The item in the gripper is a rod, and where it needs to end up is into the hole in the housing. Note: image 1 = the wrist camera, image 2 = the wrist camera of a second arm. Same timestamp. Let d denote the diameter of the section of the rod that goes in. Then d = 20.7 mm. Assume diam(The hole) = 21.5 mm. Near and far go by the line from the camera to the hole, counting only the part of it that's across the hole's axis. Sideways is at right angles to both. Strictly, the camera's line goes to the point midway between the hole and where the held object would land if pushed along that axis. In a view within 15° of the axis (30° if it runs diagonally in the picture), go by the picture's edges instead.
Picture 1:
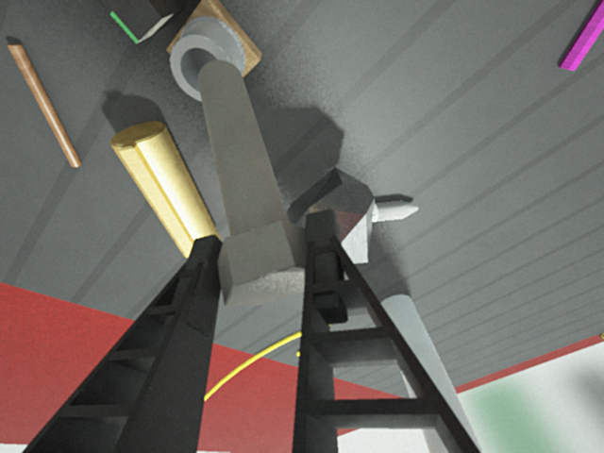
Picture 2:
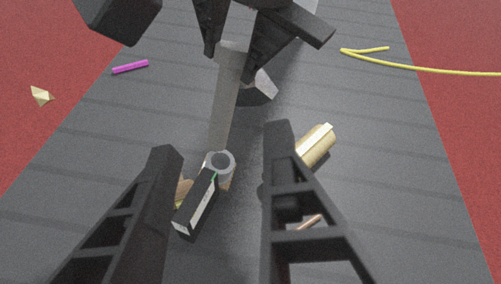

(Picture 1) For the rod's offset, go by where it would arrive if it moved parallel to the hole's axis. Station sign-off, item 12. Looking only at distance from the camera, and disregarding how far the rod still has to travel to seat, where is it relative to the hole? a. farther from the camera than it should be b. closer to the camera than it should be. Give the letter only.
b
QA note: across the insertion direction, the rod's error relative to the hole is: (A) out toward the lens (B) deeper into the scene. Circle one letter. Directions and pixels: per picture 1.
A
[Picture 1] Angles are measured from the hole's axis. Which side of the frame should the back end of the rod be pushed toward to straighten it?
Left
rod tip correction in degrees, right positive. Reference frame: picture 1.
23
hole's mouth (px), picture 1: (202, 72)
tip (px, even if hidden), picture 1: (220, 79)
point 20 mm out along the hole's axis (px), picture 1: (191, 89)
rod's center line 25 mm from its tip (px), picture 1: (229, 115)
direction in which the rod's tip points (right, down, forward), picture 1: [-0.29, -0.86, 0.43]
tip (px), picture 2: (215, 146)
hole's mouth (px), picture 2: (220, 160)
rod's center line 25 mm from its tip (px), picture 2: (219, 126)
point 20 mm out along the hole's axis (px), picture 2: (223, 151)
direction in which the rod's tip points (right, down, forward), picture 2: [-0.23, 0.82, 0.53]
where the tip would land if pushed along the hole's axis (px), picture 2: (213, 152)
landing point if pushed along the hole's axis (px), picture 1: (225, 69)
